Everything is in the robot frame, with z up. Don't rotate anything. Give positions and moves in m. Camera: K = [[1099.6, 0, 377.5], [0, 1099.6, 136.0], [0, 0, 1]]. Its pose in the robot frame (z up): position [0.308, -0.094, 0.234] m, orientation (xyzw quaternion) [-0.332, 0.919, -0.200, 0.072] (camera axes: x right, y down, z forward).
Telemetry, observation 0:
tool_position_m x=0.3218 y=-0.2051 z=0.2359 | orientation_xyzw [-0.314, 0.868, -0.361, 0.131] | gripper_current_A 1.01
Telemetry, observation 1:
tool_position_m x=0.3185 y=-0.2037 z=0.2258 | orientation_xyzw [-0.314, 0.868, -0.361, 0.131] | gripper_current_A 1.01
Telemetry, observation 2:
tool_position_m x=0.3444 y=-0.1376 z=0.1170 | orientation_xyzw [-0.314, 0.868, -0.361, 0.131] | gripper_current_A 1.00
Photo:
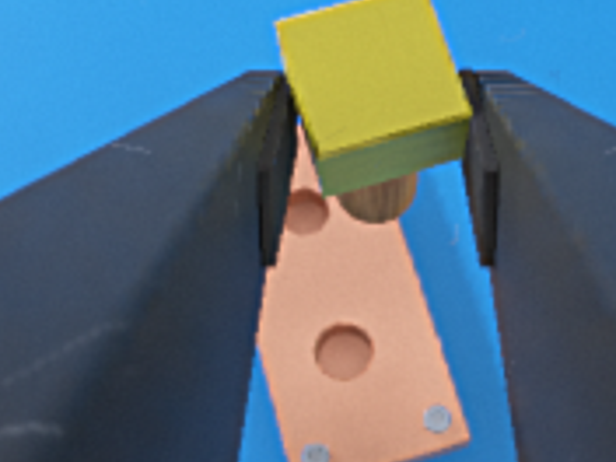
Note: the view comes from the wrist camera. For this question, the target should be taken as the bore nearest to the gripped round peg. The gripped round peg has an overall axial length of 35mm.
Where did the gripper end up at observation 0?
x=0.3218 y=-0.2051 z=0.2359
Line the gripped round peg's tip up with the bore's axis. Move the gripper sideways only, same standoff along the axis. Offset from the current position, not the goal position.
x=0.0041 y=0.0052 z=0.0000
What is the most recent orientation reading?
[-0.314, 0.868, -0.361, 0.131]
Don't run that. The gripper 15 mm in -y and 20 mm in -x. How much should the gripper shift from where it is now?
x=-0.0200 y=-0.0150 z=0.0000
